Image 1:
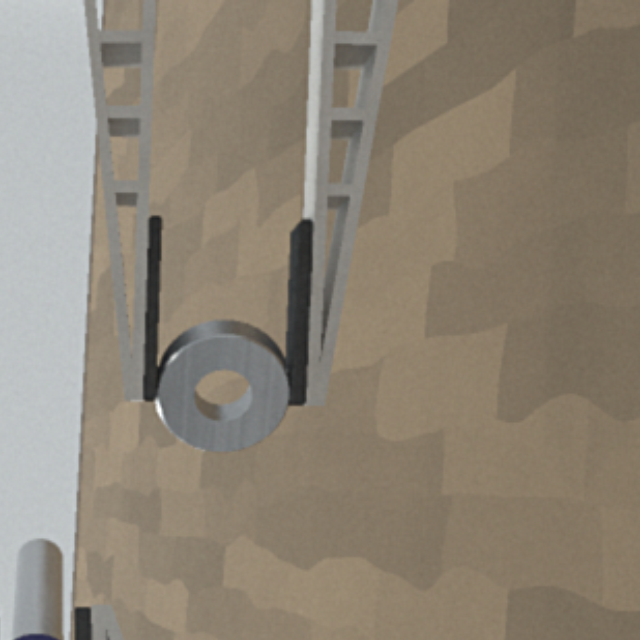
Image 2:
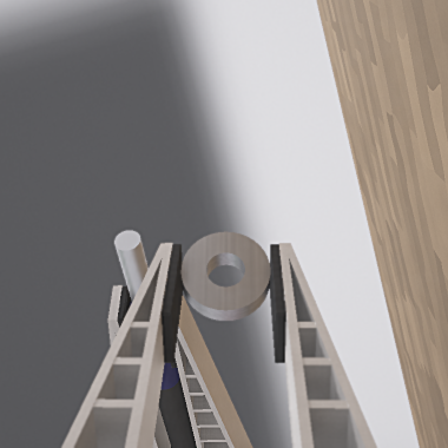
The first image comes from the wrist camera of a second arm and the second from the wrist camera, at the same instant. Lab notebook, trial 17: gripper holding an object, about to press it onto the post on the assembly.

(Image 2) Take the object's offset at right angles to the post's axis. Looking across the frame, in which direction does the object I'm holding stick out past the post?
To the right.
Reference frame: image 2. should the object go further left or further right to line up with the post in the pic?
further left
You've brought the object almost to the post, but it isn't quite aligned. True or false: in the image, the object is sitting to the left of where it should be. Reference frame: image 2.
False
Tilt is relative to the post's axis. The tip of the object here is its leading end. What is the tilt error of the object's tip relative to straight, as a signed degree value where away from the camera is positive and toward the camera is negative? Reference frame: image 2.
+9°
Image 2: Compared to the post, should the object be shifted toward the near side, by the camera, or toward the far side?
Toward the far side, 27.1 mm.
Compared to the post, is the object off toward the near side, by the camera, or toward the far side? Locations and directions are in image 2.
Toward the near side, 27.1 mm.
